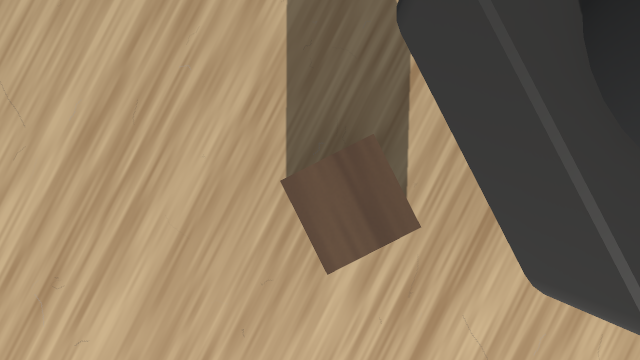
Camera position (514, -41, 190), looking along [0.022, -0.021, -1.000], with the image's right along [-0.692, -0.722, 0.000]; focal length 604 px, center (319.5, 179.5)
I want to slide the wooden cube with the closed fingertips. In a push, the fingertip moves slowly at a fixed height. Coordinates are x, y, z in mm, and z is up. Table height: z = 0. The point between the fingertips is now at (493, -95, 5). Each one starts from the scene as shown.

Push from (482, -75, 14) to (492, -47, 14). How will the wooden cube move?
It slides, and turns clockwise by about 30° (seen from above).

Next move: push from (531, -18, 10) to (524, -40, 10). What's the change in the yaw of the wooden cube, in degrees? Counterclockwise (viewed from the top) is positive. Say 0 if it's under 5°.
-17

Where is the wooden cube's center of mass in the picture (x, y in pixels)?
(348, 203)

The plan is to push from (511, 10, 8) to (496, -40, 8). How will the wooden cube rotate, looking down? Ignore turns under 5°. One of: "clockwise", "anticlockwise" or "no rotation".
anticlockwise

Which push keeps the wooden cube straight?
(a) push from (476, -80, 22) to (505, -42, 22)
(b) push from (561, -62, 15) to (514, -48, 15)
(b)
